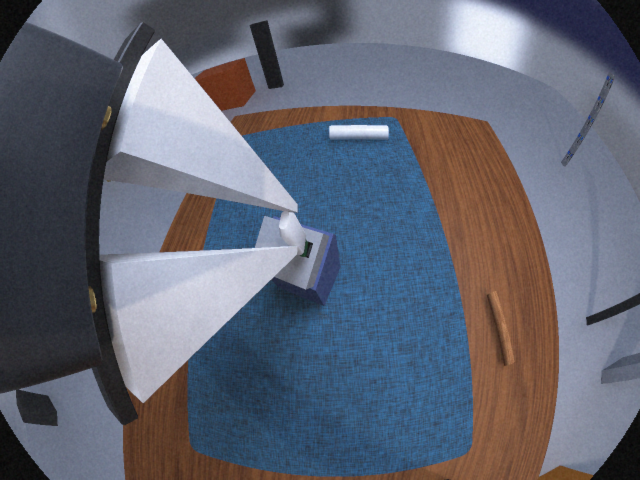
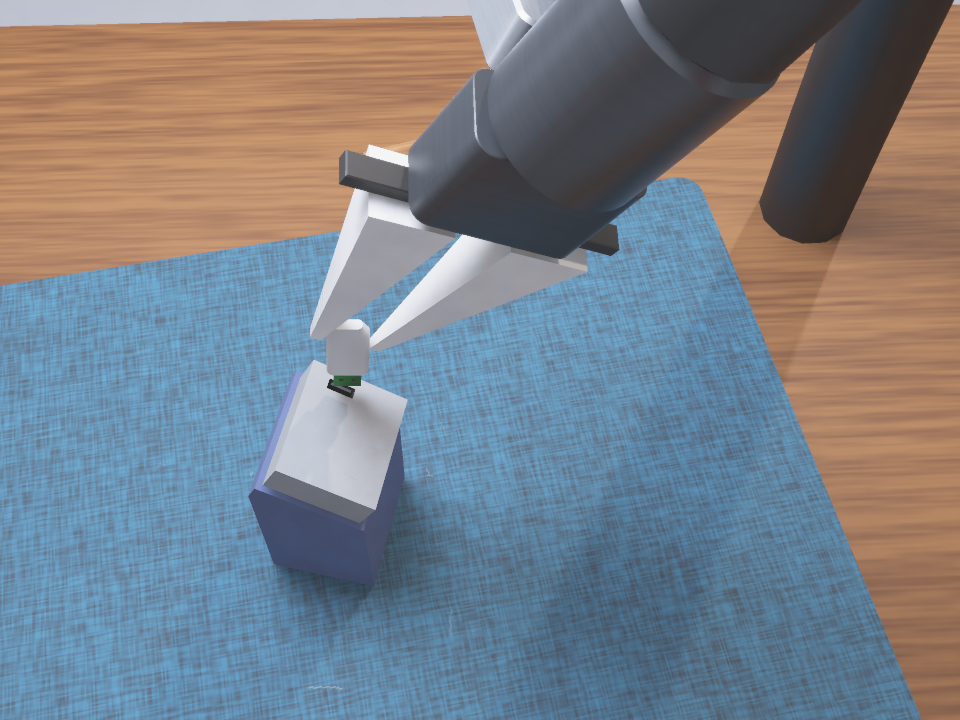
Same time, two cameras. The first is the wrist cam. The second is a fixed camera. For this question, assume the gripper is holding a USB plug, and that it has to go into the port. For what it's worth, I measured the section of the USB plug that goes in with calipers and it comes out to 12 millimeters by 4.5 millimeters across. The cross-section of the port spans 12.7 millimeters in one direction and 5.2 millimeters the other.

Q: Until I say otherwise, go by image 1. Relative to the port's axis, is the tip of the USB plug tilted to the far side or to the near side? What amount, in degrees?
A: far side, 3°

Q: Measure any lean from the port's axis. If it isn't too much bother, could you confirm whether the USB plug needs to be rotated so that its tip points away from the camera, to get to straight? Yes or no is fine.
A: No

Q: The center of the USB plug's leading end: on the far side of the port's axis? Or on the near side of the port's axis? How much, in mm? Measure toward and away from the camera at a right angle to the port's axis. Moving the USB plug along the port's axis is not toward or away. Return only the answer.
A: 0 mm

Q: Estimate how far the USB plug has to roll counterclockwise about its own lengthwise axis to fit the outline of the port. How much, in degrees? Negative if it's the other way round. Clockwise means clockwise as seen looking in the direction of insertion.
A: -16

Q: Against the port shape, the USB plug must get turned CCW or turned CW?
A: CW

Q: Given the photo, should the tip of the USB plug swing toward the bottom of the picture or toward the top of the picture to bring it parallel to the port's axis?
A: up

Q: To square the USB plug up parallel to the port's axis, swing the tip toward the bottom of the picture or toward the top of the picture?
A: up

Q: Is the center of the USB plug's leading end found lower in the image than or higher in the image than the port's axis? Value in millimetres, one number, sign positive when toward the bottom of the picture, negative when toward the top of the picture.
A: 0

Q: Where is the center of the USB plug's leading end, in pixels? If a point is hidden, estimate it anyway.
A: (304, 249)

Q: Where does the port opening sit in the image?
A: (308, 249)

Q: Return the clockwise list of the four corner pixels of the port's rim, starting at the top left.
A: (307, 241), (313, 243), (308, 258), (302, 256)

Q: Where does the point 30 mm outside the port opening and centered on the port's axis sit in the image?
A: (293, 248)

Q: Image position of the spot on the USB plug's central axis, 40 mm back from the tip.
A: (288, 226)

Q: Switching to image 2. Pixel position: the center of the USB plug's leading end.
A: (347, 381)

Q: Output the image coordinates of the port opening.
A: (341, 388)

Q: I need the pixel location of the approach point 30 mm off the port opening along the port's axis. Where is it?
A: (363, 361)

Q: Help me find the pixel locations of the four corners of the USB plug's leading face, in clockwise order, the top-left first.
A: (333, 377), (360, 377), (361, 386), (333, 386)

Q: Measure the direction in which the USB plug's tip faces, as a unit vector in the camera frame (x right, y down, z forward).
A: [-0.10, 0.50, 0.86]

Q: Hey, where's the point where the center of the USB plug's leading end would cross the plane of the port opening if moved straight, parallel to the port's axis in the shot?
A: (341, 388)

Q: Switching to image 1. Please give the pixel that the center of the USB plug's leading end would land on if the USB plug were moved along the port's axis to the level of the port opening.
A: (307, 249)

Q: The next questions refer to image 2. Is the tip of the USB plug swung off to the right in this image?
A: Yes.

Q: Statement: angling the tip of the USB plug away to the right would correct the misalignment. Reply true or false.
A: false
